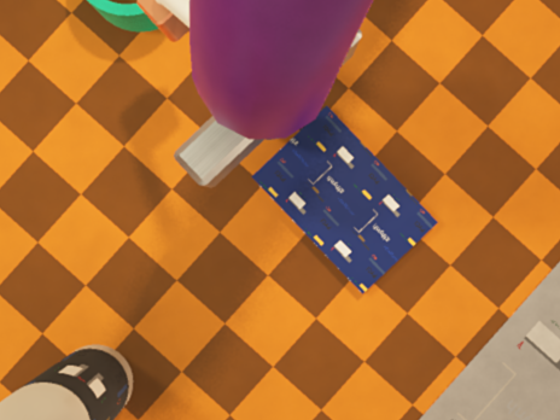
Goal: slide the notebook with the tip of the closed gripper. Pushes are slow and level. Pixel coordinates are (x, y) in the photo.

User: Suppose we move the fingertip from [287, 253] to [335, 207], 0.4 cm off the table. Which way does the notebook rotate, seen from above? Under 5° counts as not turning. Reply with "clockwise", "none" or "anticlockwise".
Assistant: none
